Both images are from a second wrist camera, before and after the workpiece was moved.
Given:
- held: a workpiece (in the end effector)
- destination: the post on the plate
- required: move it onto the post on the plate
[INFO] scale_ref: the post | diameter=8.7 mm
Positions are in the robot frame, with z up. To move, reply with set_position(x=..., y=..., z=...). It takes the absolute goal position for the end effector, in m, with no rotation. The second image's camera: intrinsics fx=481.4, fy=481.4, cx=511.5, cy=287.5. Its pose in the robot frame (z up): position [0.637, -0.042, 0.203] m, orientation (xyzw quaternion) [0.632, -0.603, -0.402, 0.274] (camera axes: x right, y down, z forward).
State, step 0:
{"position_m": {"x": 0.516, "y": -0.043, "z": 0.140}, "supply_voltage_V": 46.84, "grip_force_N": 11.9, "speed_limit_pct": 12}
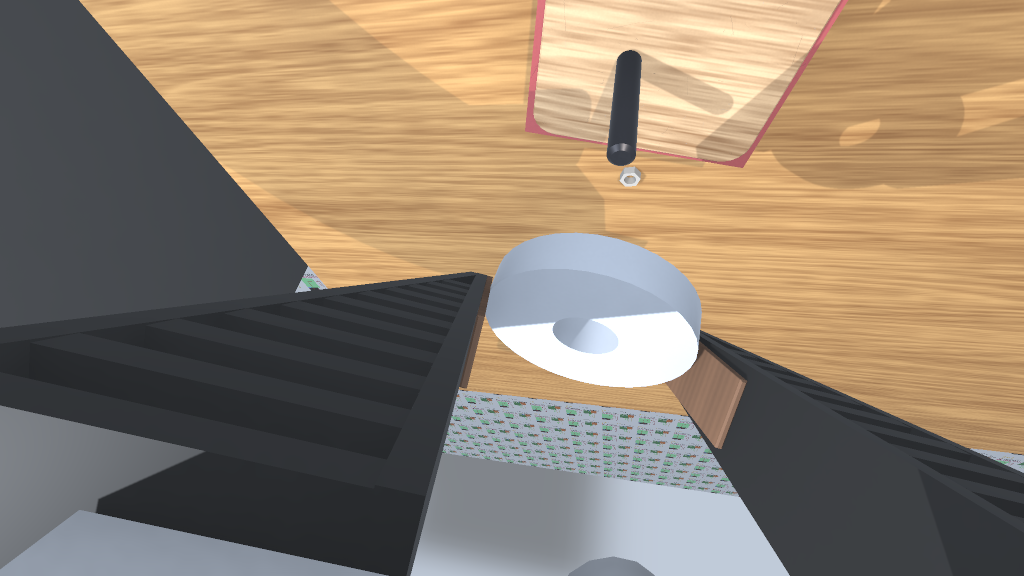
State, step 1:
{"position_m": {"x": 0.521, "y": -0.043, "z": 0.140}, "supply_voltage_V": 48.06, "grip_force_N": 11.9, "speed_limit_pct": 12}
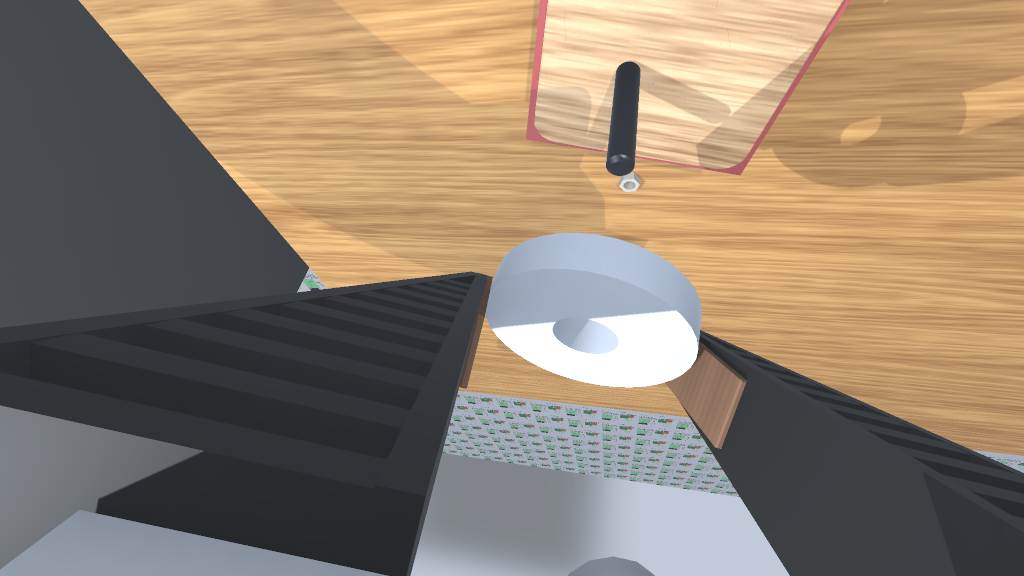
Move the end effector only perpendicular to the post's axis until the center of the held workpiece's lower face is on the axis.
set_position(x=0.519, y=-0.047, z=0.140)
